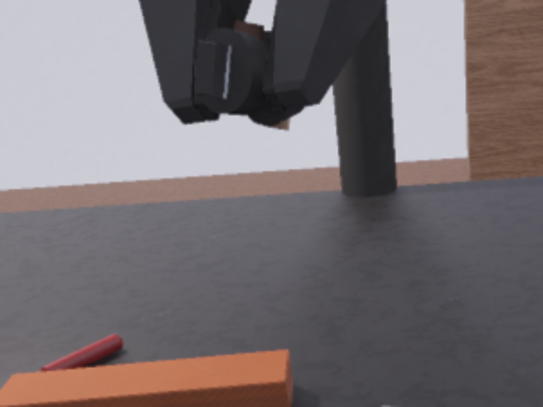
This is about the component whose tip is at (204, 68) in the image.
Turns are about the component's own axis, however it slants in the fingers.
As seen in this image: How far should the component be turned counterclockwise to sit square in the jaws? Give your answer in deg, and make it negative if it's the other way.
15

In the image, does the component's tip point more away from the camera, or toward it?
toward

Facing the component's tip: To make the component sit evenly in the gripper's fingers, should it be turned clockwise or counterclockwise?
counterclockwise

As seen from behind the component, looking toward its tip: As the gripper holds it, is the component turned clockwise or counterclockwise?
counterclockwise

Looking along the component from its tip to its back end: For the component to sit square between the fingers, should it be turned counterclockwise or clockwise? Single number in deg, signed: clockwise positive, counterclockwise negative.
-15
